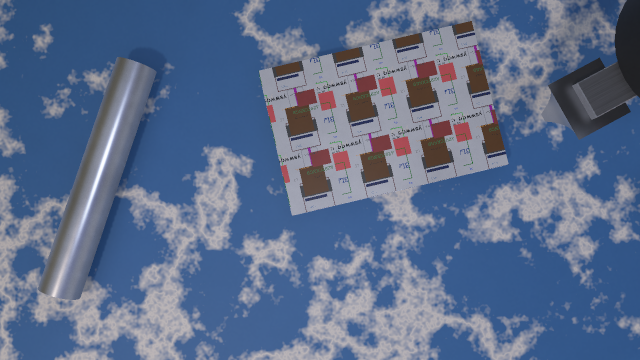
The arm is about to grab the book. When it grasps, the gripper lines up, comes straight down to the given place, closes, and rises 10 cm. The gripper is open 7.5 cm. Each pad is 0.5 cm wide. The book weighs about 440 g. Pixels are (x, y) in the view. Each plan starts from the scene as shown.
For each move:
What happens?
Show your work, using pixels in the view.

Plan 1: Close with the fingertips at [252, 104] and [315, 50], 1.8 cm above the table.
Way in: clear.
The fingers overlap it by 0.4 cm from their tips.
They meet a corner or a slope.
That's too steep for friction to hold.
Answer: It slips out as the fingers close.

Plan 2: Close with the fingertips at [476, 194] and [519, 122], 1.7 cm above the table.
Way in: clear.
The fingers overlap it by 0.4 cm from their tips.
They meet a corner or a slope.
That's too steep for friction to hold.
Answer: It slips out as the fingers close.
